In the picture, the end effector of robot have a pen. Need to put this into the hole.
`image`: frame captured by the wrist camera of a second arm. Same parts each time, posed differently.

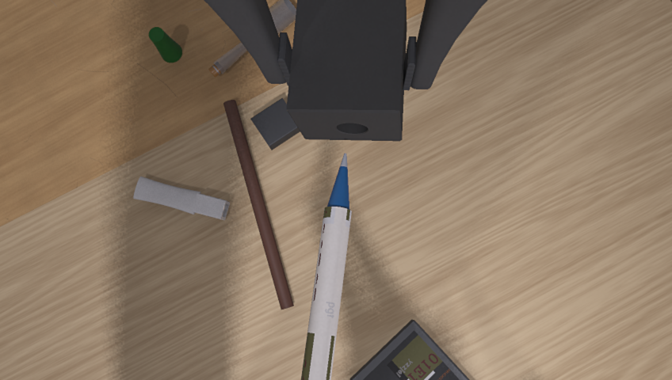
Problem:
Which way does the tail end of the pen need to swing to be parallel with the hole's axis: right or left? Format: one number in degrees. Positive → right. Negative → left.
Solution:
3

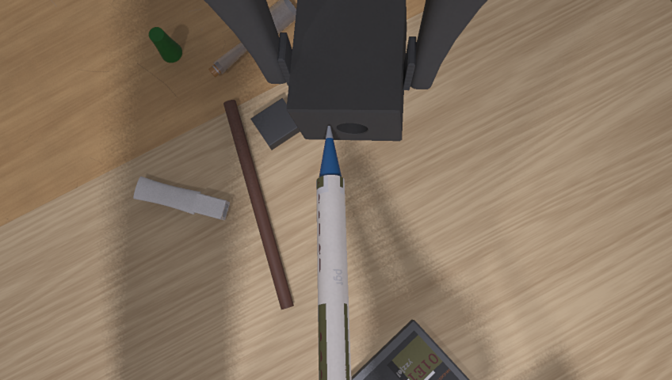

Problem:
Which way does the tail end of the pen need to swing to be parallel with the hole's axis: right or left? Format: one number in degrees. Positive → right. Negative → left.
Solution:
-5

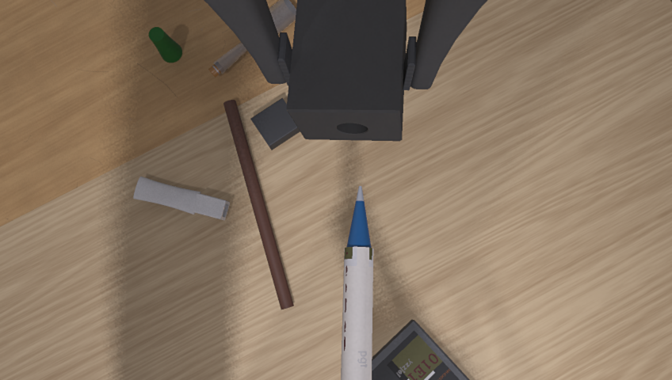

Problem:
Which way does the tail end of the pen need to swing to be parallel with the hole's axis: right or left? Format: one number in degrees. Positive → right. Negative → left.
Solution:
-2

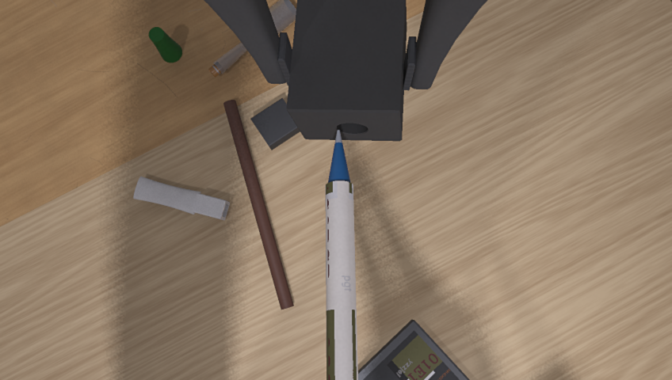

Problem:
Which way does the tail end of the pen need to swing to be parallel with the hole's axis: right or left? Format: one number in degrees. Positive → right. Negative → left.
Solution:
-5

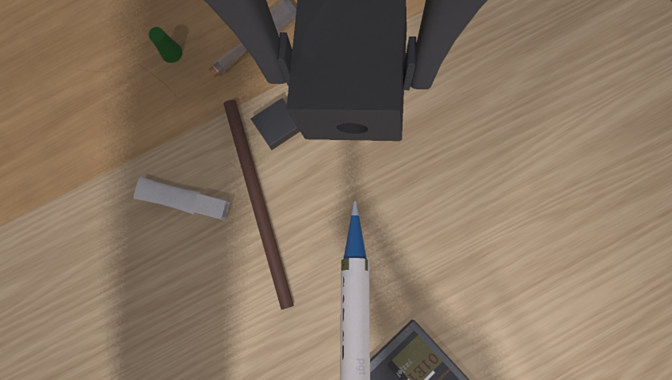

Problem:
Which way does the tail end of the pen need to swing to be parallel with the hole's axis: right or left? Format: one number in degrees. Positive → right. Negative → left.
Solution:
-3

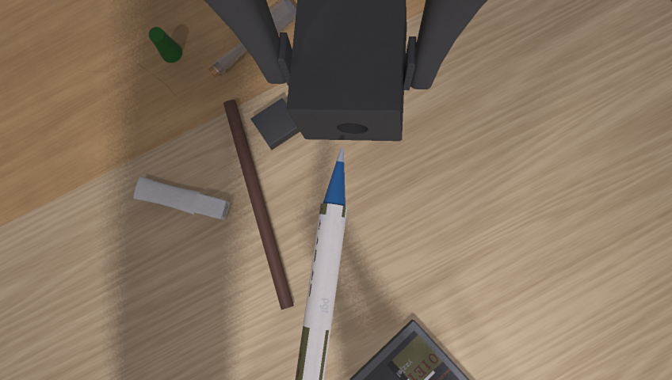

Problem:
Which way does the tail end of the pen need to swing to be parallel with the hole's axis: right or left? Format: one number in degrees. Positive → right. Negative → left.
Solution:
4

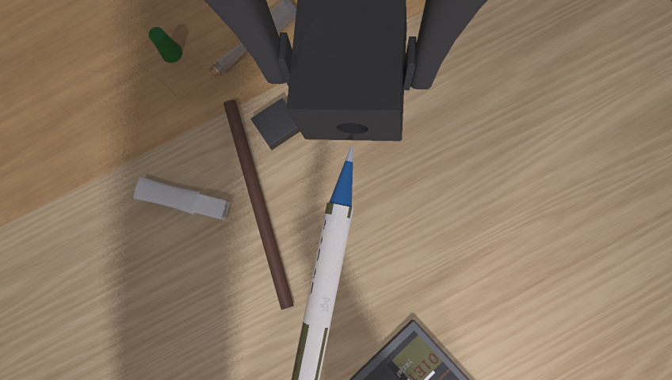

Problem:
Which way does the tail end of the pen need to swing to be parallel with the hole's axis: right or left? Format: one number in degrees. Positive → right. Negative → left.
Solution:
7

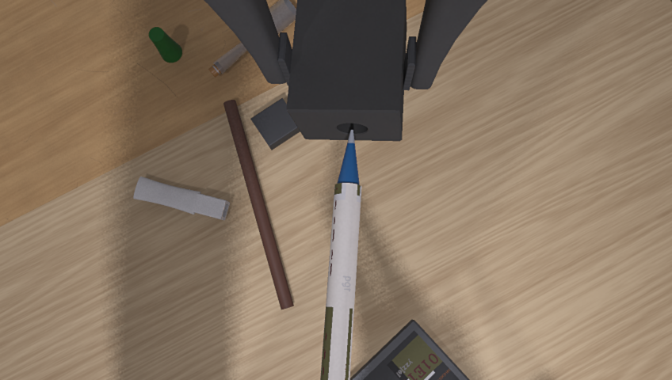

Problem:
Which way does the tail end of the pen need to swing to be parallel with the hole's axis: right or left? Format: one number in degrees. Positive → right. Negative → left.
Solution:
0
